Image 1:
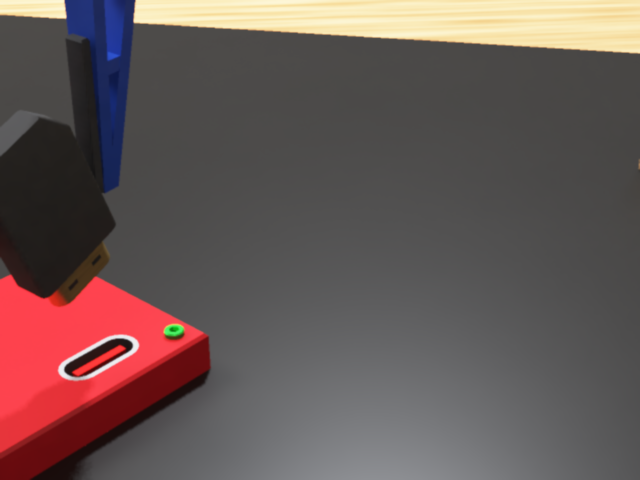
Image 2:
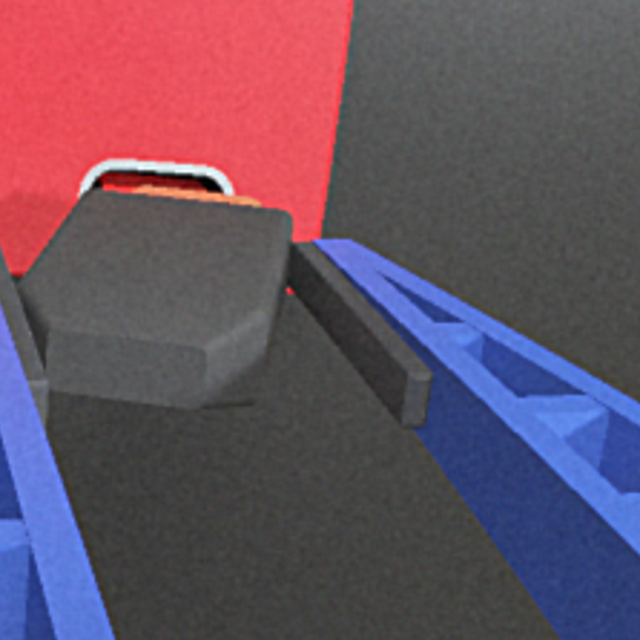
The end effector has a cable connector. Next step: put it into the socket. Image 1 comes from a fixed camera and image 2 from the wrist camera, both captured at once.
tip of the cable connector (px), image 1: (80,278)
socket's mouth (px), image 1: (99,357)
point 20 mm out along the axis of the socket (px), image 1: (90,281)
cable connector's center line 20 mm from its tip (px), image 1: (47,217)
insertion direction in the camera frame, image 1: [0.01, 0.87, 0.50]
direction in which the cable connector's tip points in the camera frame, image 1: [0.20, 0.65, 0.74]
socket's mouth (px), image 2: (157,198)
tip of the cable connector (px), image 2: (195,218)
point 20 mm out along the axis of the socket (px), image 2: (194,246)
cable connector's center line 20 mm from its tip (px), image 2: (167,278)
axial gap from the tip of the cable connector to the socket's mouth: 2.0 cm
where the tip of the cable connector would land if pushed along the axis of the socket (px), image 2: (158,174)
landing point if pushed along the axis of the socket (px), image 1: (89,352)

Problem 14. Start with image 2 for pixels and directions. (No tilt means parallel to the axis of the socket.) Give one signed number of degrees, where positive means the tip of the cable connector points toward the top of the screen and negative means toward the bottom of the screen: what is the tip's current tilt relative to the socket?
3

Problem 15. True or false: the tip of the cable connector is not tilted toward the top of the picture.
False

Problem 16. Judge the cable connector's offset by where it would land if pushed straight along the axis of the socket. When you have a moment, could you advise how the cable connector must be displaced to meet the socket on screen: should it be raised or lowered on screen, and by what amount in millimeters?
Lowered, 3 mm

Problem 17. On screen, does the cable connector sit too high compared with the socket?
Yes

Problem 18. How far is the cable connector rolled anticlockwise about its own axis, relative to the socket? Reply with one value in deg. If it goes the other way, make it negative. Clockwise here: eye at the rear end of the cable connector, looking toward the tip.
4

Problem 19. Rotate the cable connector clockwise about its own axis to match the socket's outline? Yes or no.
yes

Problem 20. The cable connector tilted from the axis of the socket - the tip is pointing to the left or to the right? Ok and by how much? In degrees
21° right

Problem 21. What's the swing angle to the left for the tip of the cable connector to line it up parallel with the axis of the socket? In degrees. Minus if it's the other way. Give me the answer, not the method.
21
